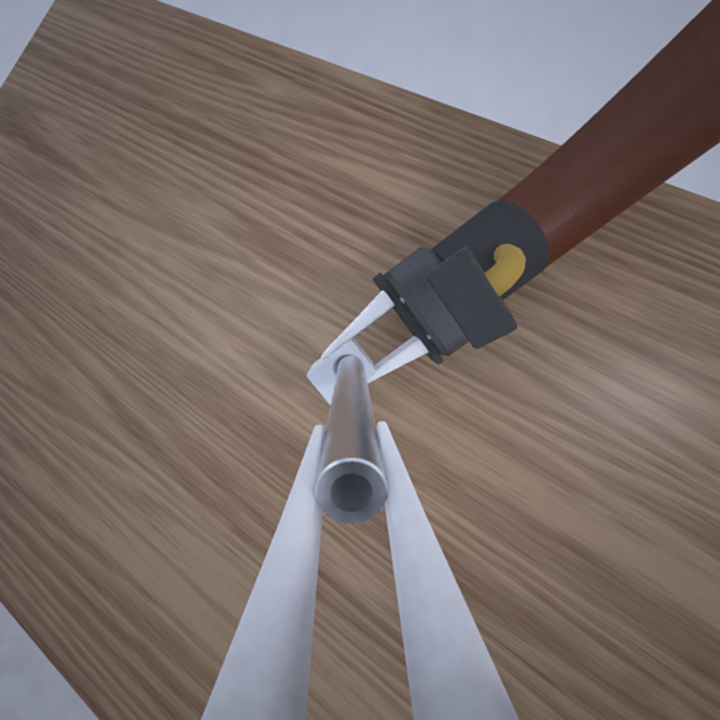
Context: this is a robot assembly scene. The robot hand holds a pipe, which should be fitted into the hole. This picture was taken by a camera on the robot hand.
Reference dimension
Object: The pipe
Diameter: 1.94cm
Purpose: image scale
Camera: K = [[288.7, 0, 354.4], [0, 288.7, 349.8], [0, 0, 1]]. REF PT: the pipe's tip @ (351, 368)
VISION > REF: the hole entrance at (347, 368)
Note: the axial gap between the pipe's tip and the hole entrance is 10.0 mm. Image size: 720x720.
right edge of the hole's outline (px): (360, 368)
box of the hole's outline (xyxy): [334, 355, 360, 380]
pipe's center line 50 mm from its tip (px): (351, 389)
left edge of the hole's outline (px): (334, 368)
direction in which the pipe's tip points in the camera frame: [-0.01, -0.17, 0.98]
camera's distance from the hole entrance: 22.2 cm
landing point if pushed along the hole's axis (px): (351, 365)
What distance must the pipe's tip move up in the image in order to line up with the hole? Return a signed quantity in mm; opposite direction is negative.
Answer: -2.0
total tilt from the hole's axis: 0°
